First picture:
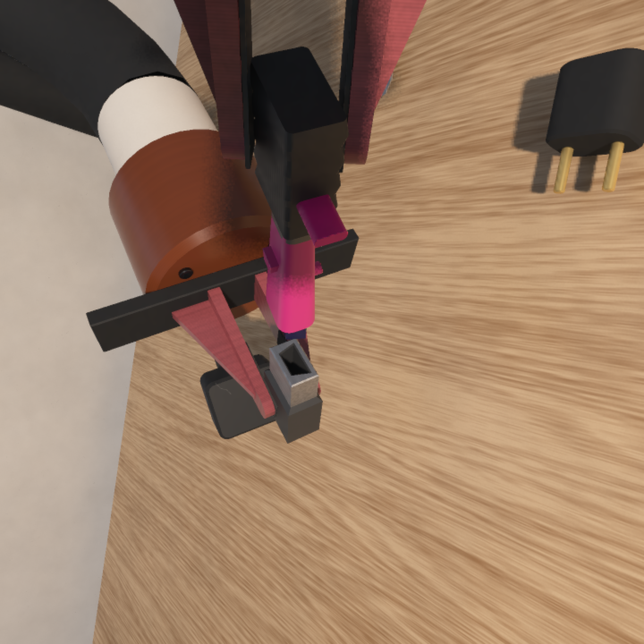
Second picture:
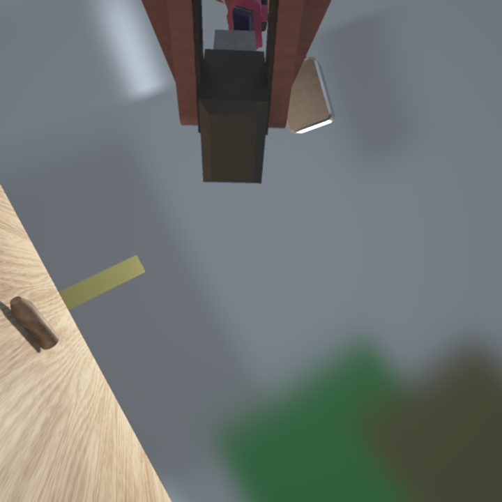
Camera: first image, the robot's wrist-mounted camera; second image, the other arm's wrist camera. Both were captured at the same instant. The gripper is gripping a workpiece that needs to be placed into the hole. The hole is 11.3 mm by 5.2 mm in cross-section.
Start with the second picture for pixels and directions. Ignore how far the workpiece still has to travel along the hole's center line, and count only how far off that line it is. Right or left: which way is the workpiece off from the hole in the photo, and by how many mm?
Right, 2 mm

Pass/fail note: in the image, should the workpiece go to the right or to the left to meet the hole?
To the left

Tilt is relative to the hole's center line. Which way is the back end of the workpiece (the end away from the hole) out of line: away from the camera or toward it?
Away from the camera

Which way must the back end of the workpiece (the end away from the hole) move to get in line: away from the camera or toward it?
Toward it

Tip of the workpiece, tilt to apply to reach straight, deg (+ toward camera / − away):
-12°

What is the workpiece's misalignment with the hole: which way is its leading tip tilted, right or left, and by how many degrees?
Left, 5 degrees
